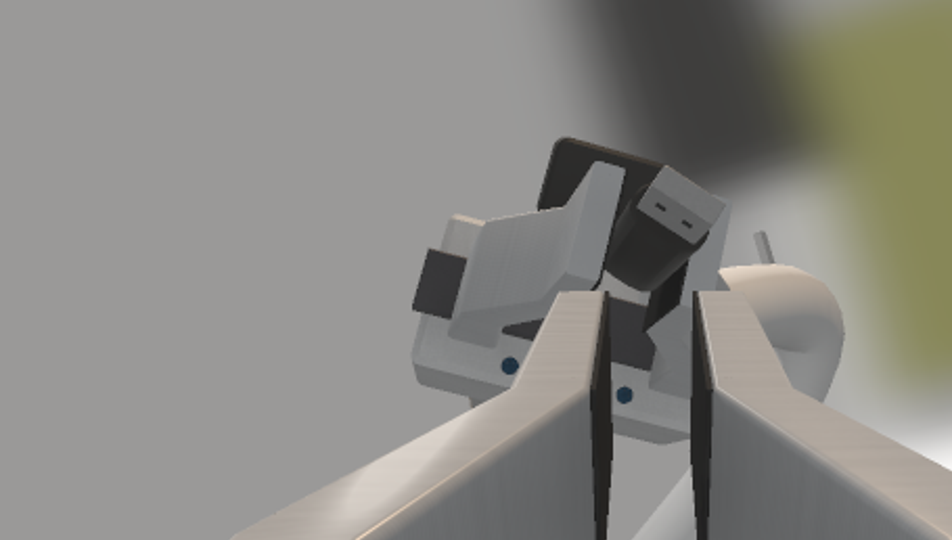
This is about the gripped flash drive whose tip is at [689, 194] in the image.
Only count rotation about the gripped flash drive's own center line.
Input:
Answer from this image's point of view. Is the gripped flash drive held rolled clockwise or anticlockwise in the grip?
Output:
clockwise
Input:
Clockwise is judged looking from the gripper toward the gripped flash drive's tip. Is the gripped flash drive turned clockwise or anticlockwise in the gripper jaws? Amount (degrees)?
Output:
anticlockwise, 18°
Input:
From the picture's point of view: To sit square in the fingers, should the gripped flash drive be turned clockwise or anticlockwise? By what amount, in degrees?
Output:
anticlockwise, 18°
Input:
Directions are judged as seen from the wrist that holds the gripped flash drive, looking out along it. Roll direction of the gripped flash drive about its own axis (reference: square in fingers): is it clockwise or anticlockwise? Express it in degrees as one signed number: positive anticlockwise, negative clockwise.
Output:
18
